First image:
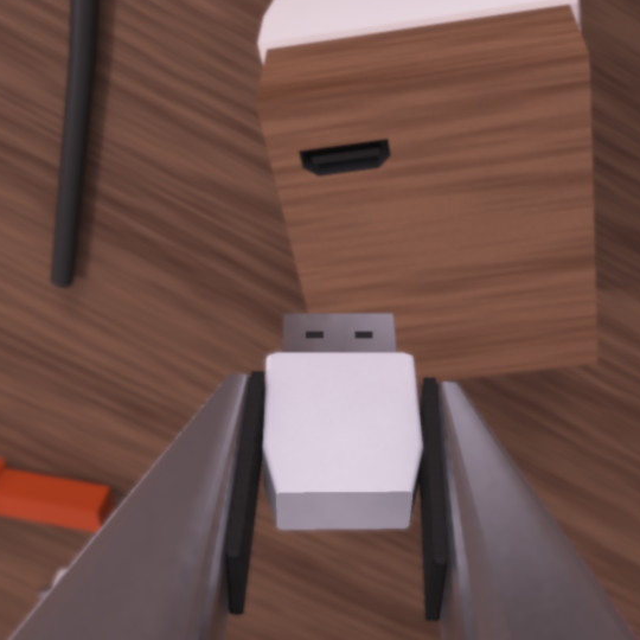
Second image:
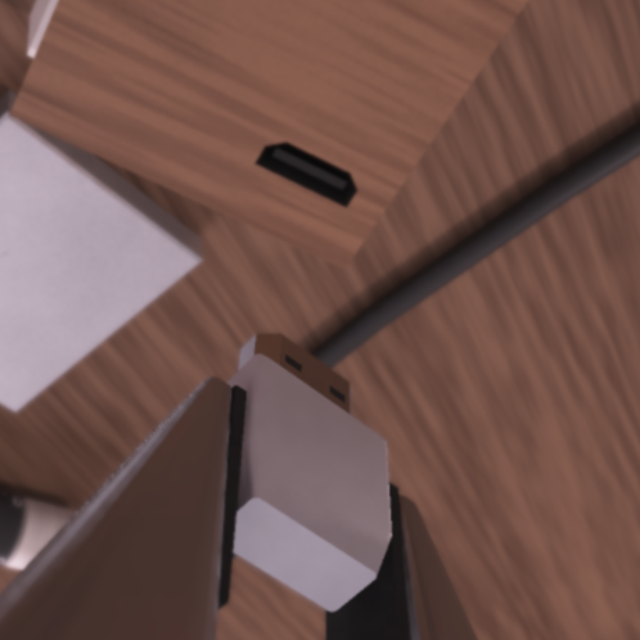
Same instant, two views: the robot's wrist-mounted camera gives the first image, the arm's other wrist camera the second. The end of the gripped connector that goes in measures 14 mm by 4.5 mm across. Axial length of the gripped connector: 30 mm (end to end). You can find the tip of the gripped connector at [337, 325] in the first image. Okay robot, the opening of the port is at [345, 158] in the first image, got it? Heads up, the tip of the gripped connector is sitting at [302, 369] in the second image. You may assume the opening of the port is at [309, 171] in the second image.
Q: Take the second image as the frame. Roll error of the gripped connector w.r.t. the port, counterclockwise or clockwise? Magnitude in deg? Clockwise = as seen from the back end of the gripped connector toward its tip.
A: clockwise, 12°
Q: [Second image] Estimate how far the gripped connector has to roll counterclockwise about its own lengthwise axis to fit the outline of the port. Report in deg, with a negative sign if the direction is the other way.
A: +12
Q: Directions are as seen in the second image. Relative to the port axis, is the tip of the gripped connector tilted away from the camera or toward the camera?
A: away
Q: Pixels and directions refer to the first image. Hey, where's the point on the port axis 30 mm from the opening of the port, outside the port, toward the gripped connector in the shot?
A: [340, 266]
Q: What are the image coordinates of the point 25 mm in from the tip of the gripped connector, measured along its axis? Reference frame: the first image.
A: [342, 476]
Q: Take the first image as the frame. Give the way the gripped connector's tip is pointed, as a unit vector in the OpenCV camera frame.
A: [-0.04, -0.66, 0.75]
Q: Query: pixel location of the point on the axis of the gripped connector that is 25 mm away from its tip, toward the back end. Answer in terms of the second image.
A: [296, 521]
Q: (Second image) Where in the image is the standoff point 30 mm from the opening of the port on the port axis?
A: [306, 297]
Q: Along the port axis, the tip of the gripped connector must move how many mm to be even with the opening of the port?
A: 43.5 mm
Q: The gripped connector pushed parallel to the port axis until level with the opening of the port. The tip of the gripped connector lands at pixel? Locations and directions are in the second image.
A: [308, 173]
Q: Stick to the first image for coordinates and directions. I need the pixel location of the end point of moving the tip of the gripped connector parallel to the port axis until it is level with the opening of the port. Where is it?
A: [346, 157]
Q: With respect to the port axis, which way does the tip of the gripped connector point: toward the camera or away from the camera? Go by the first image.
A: toward
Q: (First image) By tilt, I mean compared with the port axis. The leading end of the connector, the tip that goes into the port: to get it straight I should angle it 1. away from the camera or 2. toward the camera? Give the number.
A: 1
